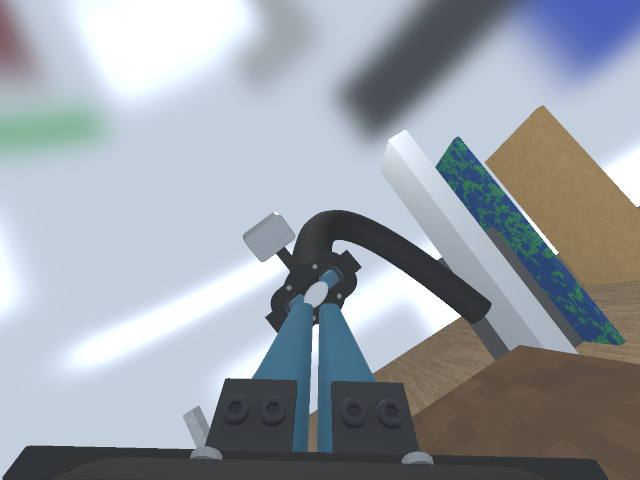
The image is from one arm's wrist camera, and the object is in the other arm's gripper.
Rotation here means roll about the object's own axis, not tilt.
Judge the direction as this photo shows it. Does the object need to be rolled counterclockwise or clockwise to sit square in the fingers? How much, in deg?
Clockwise, 11 deg
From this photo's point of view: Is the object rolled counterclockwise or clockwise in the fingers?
Counterclockwise
